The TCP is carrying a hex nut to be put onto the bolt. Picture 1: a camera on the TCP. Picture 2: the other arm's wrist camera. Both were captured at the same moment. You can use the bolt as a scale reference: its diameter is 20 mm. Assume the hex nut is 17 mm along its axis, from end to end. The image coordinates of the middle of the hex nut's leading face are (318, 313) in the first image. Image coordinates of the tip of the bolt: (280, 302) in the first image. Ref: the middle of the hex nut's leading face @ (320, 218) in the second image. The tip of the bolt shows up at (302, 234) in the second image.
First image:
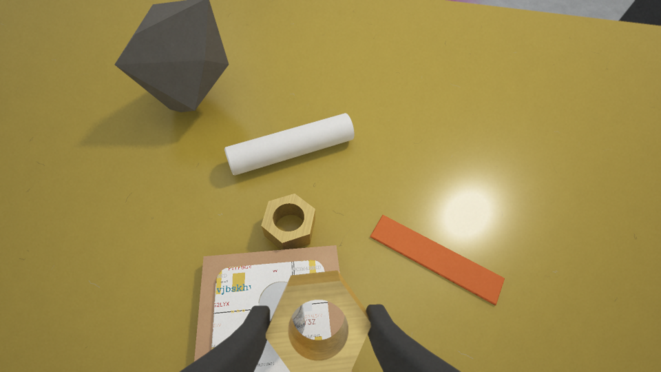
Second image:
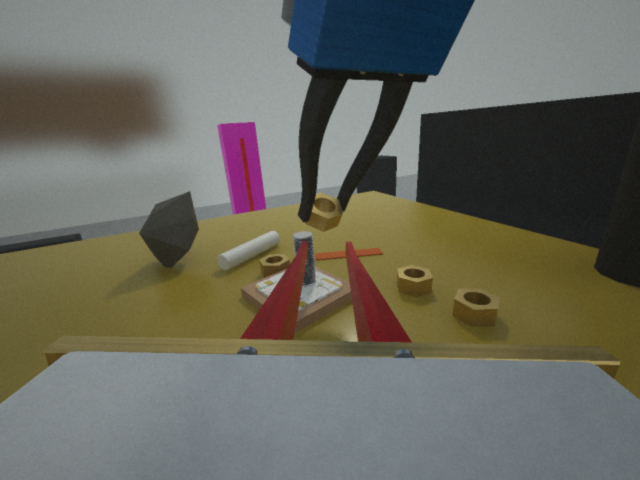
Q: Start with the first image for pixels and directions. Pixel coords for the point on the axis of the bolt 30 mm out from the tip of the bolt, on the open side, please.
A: (273, 282)
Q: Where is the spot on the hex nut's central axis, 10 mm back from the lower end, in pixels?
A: (318, 322)
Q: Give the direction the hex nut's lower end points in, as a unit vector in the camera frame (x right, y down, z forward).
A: [-0.02, 0.02, 1.00]
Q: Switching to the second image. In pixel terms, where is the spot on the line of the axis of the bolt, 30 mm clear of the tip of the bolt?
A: (300, 204)
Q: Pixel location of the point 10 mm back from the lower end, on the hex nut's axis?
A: (322, 210)
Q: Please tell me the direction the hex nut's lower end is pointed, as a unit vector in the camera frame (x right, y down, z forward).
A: [-0.24, 0.67, 0.70]
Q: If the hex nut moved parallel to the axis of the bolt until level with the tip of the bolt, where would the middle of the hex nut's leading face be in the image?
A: (321, 232)
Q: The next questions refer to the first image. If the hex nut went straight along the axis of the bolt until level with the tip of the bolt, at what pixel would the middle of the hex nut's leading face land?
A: (318, 320)
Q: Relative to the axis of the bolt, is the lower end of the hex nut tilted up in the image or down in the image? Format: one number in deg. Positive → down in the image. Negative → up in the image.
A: -30.6
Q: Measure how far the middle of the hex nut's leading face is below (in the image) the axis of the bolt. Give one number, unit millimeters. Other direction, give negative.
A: 7
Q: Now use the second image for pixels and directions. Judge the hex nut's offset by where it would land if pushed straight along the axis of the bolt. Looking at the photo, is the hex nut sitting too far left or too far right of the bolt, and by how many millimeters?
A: Too far right, 18 mm
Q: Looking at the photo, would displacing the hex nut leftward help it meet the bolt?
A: Yes
